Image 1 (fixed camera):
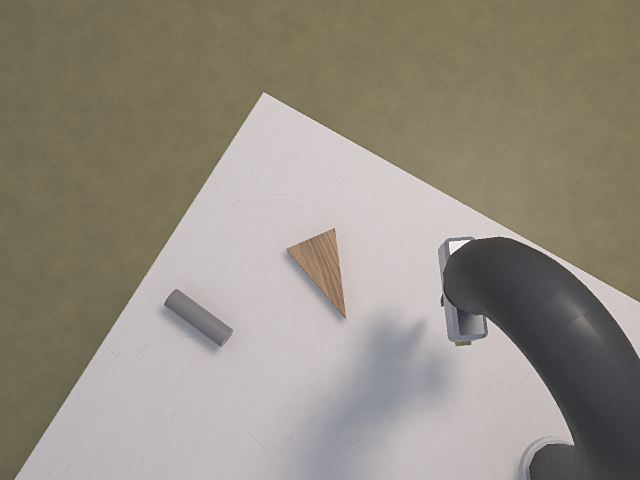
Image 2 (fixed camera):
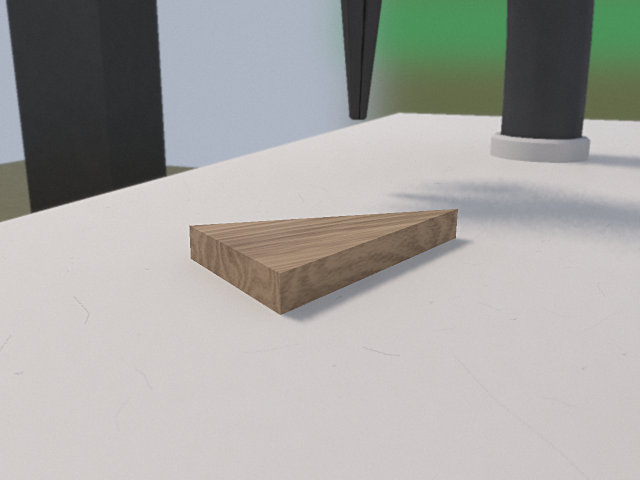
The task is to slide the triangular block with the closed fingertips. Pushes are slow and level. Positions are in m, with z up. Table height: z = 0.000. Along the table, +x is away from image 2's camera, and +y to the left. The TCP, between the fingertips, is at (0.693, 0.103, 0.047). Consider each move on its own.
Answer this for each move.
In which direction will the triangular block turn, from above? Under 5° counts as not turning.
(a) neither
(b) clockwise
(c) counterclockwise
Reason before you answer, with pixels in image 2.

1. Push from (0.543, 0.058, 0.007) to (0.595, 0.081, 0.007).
Center of mass: (318, 248)
Path: (478, 240) to (409, 212)
Looking along the push, its line passes 0.070 m right of the center of mass.
Pushing on the right turns it counterclockwise.
Answer: c

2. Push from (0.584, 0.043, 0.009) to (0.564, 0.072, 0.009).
Center of mass: (318, 248)
Path: (487, 214) to (436, 224)
Looking along the push, its line passes 0.001 m left of the center of mass.
That leaves almost no lever to turn it.
Answer: a
